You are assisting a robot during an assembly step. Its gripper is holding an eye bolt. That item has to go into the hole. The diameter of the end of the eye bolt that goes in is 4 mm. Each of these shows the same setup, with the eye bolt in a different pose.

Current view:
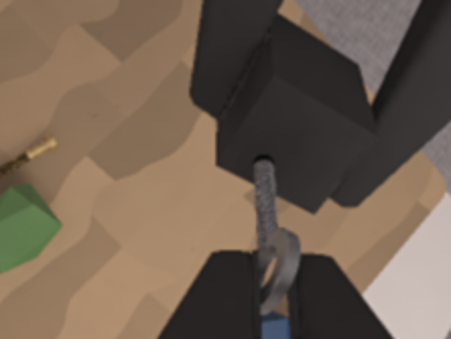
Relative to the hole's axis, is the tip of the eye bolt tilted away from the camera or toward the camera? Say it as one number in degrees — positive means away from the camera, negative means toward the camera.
0.0
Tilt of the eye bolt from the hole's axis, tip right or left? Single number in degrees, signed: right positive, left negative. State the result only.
0.0
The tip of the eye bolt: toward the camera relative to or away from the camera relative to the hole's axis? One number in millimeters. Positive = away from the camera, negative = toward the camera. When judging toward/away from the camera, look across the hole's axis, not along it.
0
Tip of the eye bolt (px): (263, 168)
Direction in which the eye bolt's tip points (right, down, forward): [-0.05, -0.74, 0.67]

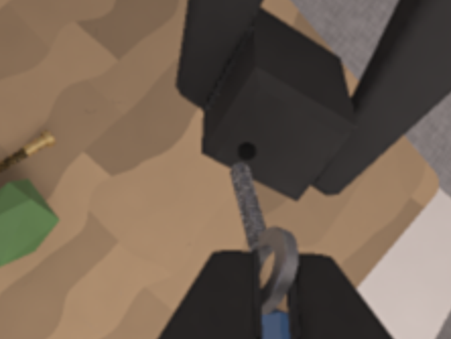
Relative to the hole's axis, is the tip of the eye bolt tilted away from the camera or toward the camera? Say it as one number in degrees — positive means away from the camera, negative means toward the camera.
+1.2
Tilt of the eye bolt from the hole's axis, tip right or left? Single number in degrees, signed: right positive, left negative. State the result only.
-8.0
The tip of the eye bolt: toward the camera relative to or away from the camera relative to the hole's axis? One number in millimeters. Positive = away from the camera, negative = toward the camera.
-1
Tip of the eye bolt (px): (239, 171)
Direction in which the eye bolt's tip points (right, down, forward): [-0.19, -0.72, 0.67]

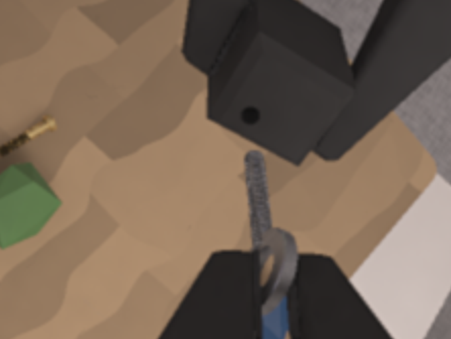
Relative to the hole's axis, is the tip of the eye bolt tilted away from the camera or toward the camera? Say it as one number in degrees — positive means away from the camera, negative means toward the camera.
-4.7
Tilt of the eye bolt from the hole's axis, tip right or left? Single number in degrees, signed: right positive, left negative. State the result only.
-2.2
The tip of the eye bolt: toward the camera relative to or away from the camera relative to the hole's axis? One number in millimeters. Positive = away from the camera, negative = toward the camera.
-2
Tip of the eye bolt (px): (253, 157)
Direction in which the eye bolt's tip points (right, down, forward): [-0.09, -0.80, 0.60]

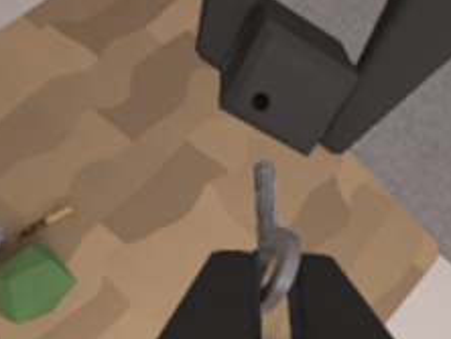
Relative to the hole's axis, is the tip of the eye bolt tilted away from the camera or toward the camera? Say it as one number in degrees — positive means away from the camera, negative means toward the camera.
-10.3
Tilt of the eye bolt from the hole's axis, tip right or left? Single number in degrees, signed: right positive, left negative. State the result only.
+2.0
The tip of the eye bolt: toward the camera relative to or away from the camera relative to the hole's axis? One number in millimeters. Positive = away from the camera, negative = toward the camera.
+3
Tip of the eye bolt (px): (263, 168)
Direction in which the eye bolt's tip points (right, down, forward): [-0.05, -0.74, 0.67]

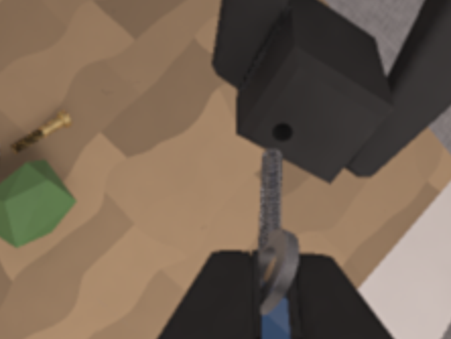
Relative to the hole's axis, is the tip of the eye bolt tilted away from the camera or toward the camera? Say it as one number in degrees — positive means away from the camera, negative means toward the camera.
-4.3
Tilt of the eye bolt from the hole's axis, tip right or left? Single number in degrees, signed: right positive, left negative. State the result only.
+2.9
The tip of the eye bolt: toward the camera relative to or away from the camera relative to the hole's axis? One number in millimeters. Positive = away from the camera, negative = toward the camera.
-2
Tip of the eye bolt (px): (272, 156)
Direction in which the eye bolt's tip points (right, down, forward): [0.02, -0.81, 0.59]

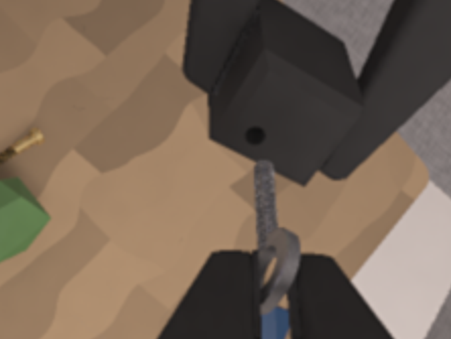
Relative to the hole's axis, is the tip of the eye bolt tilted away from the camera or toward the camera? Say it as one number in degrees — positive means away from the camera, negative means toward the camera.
+0.2
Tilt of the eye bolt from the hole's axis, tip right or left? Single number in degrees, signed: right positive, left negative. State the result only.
+1.7
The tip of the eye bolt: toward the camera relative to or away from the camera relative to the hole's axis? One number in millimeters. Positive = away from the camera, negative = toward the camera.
+1
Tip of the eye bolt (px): (263, 168)
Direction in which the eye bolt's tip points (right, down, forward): [-0.05, -0.74, 0.67]
